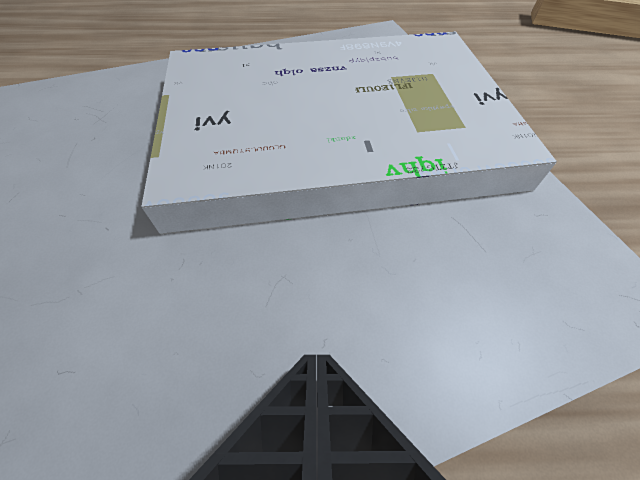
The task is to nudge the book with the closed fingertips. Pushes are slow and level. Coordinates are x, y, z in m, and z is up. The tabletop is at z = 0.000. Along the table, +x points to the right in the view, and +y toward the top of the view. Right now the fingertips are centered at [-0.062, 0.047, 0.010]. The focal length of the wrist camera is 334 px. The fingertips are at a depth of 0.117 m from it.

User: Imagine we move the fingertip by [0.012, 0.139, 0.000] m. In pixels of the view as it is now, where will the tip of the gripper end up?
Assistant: [337, 116]

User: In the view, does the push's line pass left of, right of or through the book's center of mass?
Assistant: Through it

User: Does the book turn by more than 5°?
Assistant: No
